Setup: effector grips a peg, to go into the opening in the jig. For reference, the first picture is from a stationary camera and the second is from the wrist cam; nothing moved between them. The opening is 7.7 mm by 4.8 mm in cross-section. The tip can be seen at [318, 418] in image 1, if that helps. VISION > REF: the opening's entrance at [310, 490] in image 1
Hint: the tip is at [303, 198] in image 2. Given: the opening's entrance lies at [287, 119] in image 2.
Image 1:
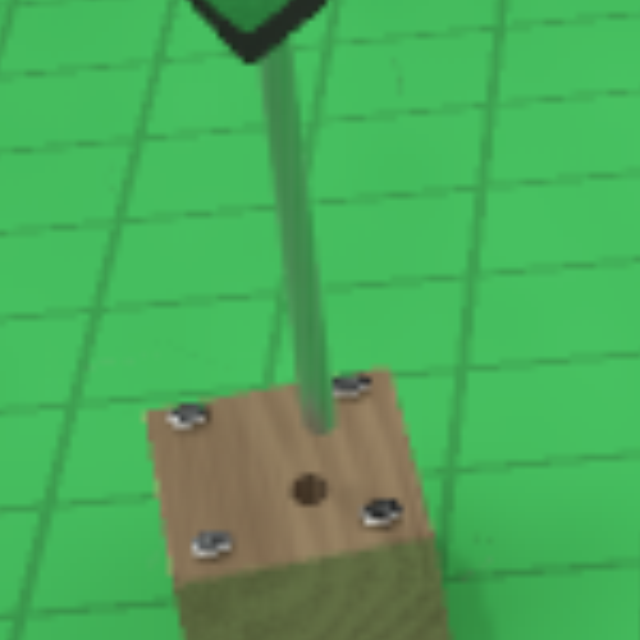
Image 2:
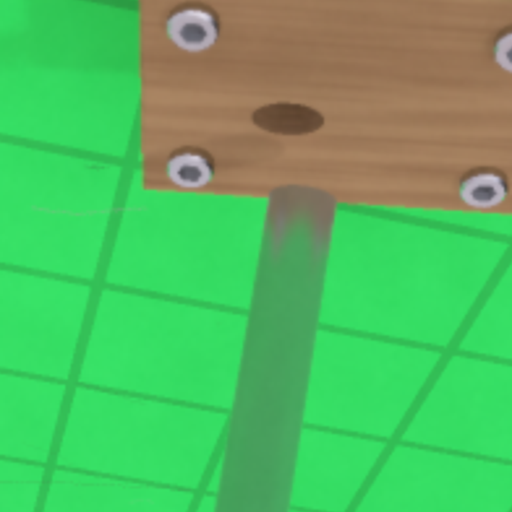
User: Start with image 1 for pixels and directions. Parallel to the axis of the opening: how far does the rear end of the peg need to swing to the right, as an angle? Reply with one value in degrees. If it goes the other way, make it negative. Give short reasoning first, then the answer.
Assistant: Tip at [318, 418]
30 mm back along its center line: [293, 204]
If it were straight, that would be at [280, 197]
The difference has a component of 11.0 px to the right
At about 8.57 px/mm, that's 11.0 / 8.57 = 1.3 mm
Its rear end leans asin(1.3 / 30) = 2° that way, so its tip points to the left
Answer: -2

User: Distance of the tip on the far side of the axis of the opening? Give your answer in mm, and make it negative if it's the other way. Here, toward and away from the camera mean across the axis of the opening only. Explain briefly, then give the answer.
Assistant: Image 1: tip at [318, 418], opening at [310, 490]
Image 2: tip at [303, 198], opening at [287, 119]
Let g be the gap along the axis, d the offset away from image 1's camera, and s the offset to the right in image 1
s ≈ 2.5 mm
In image 1 it looks 8.3 mm out along the axis: 0.87 g + 0.5 d = 8.3
In image 2 it looks 2.2 mm across the axis (right is positive): 1.0 d - 0.04 s = 2.2
Solving: g = 8.2 mm, d = 2.3 mm
Answer: 2.3

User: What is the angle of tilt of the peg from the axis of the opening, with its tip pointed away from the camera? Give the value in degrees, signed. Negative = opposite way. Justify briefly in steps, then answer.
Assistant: If it were straight, the peg would be seen about 61° from end-on
It's seen about 57° from end-on
Its rear end leans 61 - 57 = 4° nearer to the camera, so its tip points further from the camera
Answer: 4
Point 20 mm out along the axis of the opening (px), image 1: [285, 345]
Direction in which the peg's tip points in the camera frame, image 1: [0.08, 0.81, 0.59]
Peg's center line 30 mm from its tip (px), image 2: [262, 446]
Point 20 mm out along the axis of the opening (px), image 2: [276, 273]
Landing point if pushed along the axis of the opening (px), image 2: [307, 137]
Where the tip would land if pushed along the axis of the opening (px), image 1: [328, 477]
